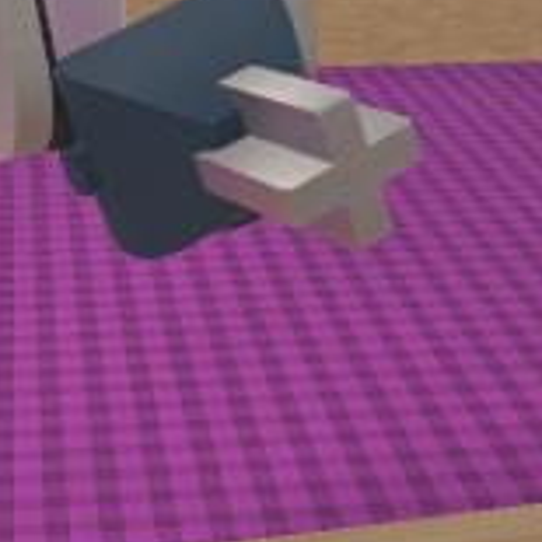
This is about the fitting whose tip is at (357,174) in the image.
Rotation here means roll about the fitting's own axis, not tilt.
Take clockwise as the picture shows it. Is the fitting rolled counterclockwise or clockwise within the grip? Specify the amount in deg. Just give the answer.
Counterclockwise, 16°
